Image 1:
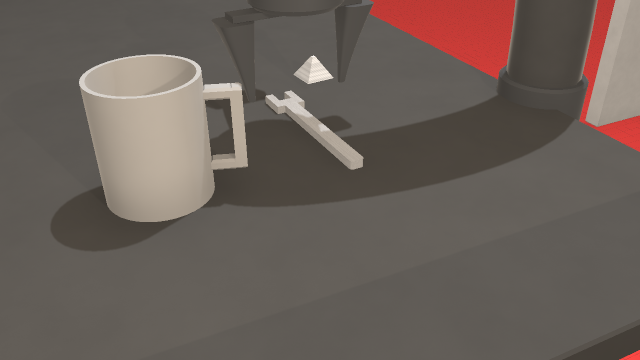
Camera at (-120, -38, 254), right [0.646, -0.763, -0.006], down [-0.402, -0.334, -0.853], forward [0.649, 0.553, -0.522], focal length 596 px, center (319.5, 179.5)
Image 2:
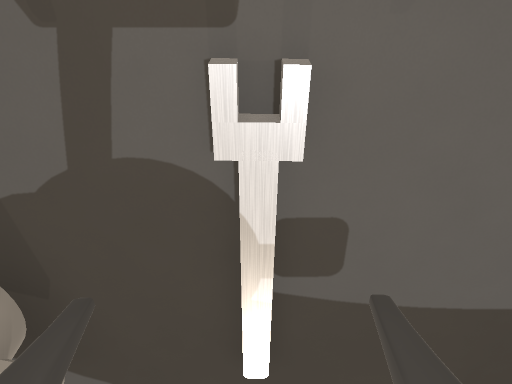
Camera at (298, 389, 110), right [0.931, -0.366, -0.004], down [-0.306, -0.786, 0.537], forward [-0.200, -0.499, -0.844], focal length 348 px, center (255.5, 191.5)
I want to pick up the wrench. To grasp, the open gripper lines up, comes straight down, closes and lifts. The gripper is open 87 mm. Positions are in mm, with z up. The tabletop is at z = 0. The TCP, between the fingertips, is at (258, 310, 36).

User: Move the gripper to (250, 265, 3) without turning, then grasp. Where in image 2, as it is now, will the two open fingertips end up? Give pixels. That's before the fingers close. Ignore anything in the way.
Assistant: (165, 309) and (352, 307)

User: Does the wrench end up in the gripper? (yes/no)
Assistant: yes

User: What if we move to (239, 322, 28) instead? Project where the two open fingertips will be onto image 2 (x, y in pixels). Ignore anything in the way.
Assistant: (31, 272) and (296, 269)

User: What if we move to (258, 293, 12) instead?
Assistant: (143, 278) and (361, 276)

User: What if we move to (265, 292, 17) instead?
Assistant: (156, 285) and (383, 283)

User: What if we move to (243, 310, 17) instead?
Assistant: (79, 271) and (314, 268)
